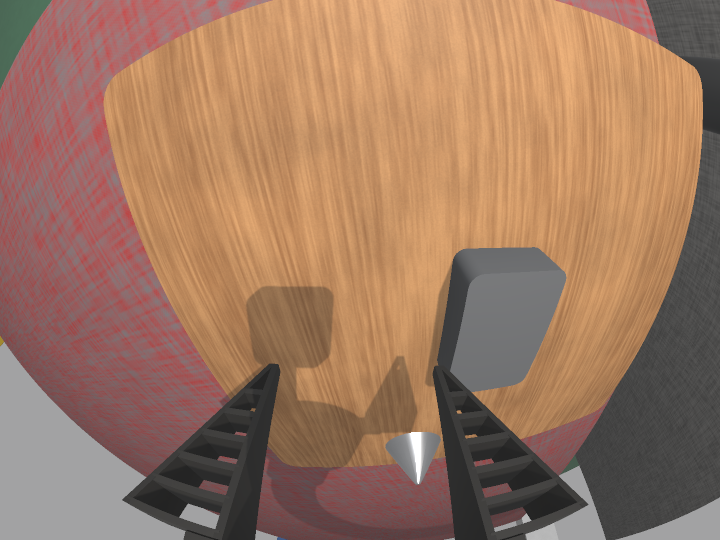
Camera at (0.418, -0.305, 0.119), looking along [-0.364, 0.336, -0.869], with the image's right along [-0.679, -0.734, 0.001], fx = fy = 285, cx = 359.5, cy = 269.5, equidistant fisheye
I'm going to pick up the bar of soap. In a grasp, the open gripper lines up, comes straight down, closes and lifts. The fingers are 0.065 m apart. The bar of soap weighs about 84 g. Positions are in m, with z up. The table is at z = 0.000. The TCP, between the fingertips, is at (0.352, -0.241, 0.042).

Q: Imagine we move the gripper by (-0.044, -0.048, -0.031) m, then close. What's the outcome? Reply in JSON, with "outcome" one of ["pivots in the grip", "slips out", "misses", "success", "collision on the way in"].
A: {"outcome": "collision on the way in"}
